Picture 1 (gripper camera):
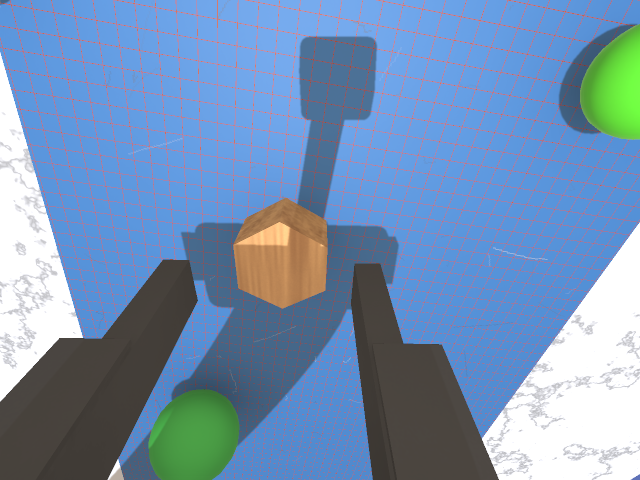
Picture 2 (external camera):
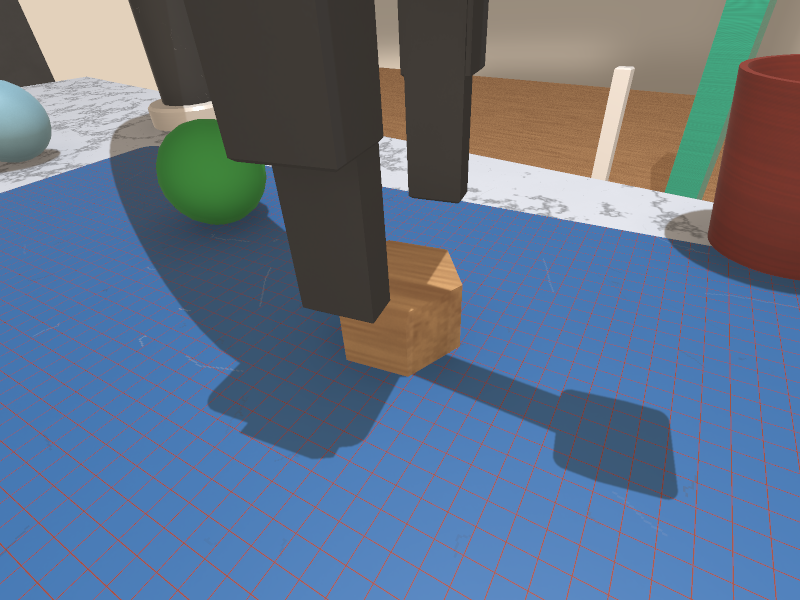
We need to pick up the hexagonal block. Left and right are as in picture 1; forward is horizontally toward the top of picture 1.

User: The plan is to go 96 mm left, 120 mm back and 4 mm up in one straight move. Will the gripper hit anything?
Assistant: Yes.
